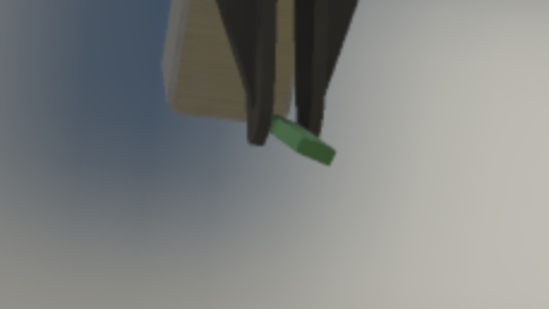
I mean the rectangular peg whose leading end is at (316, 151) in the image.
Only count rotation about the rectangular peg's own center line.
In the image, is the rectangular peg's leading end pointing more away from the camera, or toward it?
Toward

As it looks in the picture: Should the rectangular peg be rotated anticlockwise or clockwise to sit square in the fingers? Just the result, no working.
Anticlockwise

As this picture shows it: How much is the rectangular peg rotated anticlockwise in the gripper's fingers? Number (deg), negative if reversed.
-17

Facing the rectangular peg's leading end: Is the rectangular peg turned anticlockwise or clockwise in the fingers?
Clockwise

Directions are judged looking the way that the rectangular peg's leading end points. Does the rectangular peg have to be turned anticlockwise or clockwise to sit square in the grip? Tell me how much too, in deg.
17 degrees clockwise
